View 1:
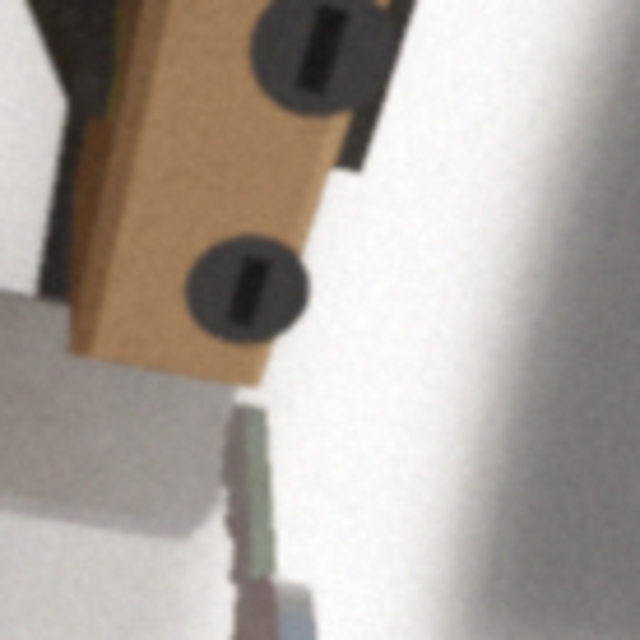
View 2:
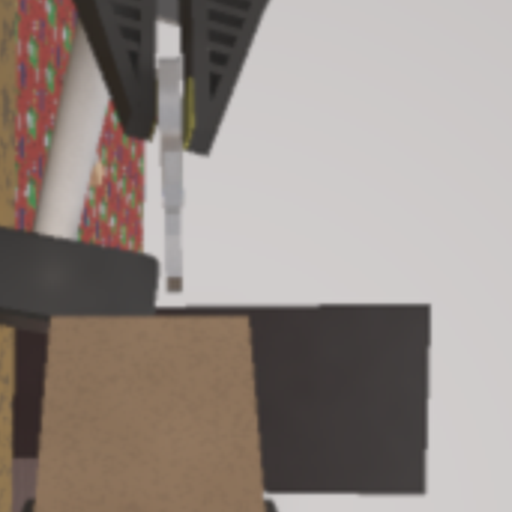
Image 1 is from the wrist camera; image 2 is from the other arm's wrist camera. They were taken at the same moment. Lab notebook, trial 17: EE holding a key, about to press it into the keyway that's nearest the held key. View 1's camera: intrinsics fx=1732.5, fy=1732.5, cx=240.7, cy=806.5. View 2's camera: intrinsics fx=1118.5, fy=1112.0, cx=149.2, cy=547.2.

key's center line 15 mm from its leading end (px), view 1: (248, 521)
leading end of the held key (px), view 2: (174, 283)
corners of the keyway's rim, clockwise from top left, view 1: (244, 254), (273, 260), (252, 327), (224, 322)
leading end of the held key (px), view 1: (242, 417)
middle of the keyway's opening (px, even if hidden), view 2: (197, 393)
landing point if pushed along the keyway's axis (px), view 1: (234, 259)
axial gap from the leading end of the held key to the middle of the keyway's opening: 26 mm
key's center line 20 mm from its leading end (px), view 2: (172, 201)

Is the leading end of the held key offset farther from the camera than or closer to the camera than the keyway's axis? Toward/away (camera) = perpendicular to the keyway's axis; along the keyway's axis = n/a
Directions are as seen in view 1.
closer

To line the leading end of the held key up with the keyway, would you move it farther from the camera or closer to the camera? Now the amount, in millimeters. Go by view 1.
4 mm farther

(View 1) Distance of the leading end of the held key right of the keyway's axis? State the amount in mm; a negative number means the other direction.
-1
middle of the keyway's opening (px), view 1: (248, 291)
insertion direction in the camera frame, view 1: [-0.03, -0.78, 0.62]
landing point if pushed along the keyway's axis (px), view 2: (177, 413)

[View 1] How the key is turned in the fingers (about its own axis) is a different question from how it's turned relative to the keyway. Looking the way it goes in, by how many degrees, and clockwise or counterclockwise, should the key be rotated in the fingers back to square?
It should be rotated 19° counterclockwise back to square.

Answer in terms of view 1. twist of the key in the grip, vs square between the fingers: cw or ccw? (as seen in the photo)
cw
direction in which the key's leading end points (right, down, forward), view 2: [0.00, 0.78, -0.62]

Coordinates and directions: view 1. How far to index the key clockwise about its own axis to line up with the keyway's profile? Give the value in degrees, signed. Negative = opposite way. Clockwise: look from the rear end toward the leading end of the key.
-3
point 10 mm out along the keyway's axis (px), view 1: (252, 348)
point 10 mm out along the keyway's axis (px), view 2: (195, 340)
